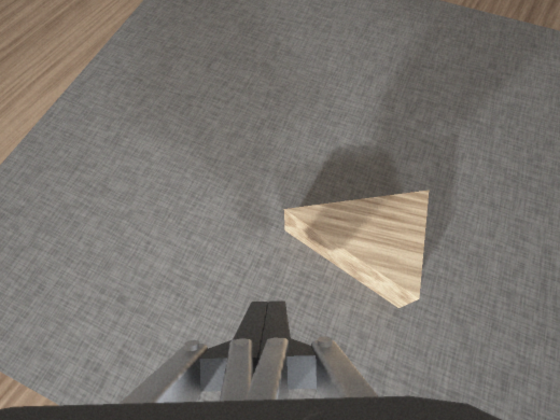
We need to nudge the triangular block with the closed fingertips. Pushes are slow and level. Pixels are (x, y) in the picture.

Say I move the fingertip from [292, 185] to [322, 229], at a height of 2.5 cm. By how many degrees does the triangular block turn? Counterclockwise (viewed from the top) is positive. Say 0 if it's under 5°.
28
